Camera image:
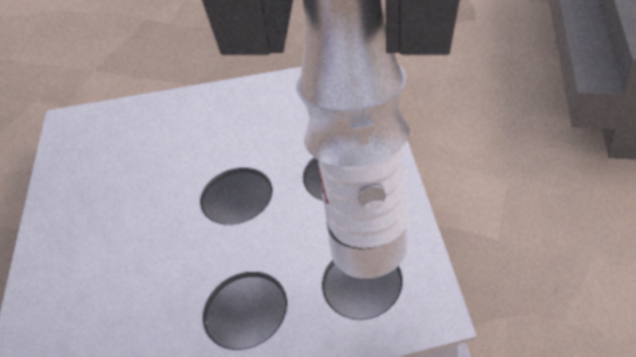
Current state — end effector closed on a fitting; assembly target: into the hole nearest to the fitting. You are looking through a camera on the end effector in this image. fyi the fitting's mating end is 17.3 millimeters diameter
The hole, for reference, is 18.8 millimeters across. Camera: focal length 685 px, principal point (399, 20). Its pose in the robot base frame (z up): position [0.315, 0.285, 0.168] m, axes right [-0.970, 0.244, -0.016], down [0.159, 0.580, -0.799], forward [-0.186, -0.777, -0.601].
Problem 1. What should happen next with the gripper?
Swing the fitting's tail end 12° towards the camera, pivoting on its leading end. Move the fitting 2.3 mm left and 5.6 mm away from the camera. Then guide it straight in.

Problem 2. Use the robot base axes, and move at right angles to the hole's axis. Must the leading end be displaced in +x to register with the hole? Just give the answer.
yes

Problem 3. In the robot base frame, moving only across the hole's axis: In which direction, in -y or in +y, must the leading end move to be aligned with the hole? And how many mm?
-y, 5.9 mm

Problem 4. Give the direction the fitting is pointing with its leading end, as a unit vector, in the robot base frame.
[0.00, 0.20, -0.98]

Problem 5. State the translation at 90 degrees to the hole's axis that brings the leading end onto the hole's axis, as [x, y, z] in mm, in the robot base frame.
[1.5, -5.9, 0.0]

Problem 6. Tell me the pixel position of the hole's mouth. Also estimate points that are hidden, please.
(362, 281)

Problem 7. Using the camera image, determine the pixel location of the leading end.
(369, 249)

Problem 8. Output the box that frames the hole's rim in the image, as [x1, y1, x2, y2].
[324, 248, 400, 316]

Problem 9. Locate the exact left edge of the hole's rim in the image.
(324, 285)

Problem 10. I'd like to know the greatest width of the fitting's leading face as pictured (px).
74 px

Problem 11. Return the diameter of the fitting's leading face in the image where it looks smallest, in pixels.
53 px

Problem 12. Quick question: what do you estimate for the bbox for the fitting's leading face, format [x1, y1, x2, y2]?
[333, 224, 406, 278]

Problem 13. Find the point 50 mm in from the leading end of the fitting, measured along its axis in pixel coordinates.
(348, 52)

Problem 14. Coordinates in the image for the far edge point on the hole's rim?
(359, 248)

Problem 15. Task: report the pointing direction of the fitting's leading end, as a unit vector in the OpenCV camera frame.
[0.06, 0.90, 0.43]

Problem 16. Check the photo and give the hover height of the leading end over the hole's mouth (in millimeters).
20.7 mm

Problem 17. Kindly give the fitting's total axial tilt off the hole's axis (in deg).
12°
